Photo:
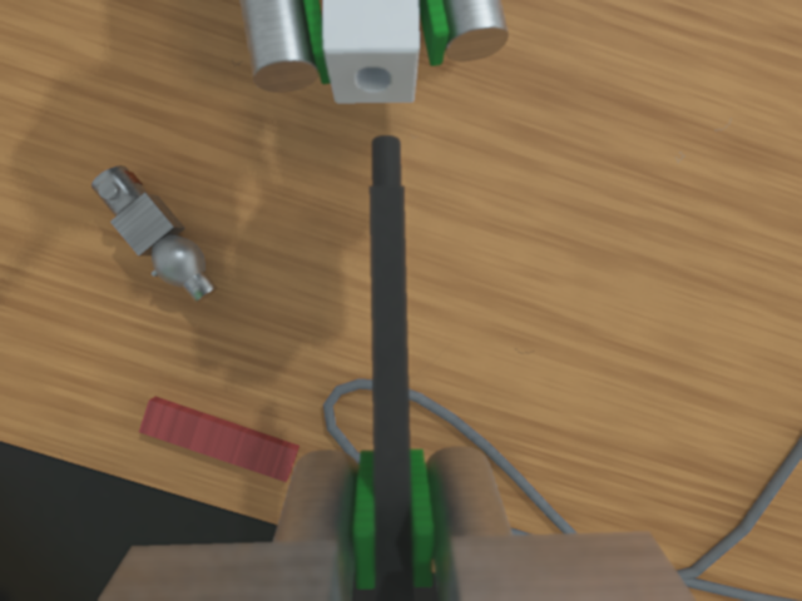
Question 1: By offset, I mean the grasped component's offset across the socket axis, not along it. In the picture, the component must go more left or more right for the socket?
More left
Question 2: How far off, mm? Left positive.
-1.8 mm
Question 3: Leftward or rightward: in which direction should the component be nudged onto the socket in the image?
Leftward
